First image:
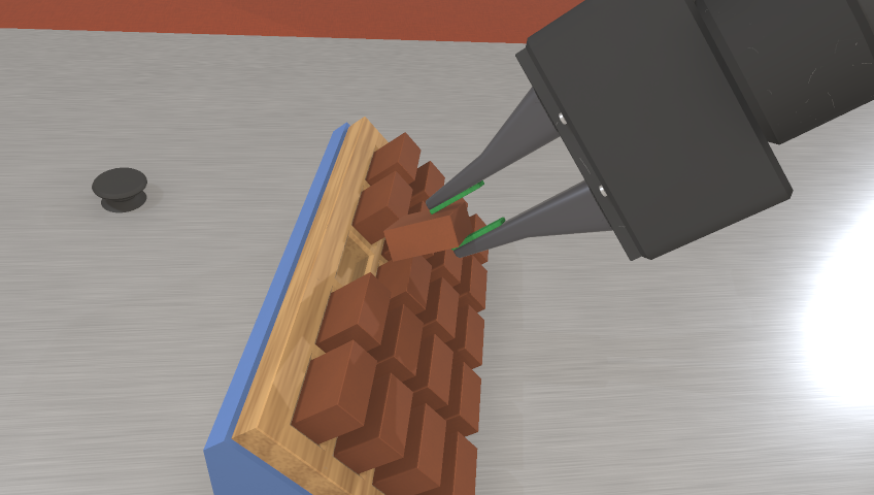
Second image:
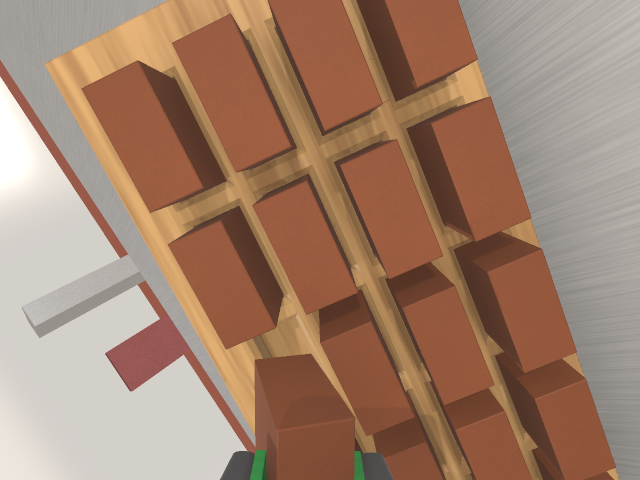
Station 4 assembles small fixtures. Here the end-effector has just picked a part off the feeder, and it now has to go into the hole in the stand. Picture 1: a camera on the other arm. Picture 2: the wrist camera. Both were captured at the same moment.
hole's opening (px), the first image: [355, 265]
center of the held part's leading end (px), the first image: [398, 237]
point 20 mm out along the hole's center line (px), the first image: [386, 248]
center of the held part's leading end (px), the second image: [283, 414]
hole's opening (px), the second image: [294, 371]
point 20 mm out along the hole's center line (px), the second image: [290, 409]
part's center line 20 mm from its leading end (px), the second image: [300, 461]
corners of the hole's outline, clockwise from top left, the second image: [250, 339], [295, 319], [336, 401], [293, 419]
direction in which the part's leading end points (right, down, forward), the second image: [-0.28, -0.10, 0.95]
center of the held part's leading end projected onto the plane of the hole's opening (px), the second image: [289, 361]
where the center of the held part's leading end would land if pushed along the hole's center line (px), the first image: [356, 260]

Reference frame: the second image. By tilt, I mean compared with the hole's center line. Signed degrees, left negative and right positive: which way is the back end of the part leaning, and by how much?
+15°

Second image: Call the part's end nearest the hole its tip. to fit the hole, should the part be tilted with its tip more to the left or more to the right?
right

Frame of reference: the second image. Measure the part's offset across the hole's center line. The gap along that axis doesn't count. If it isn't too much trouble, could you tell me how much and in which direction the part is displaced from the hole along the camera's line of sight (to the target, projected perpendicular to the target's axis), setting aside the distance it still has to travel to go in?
3.2 mm toward the camera

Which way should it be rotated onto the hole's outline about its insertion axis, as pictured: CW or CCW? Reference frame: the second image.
CCW

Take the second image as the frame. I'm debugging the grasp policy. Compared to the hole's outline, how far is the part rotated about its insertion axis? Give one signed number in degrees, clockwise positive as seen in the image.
26°

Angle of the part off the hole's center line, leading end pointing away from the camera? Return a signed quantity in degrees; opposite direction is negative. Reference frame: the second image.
8

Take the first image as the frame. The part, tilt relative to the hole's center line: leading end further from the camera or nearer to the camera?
nearer

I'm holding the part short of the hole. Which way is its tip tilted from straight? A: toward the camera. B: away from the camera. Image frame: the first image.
A
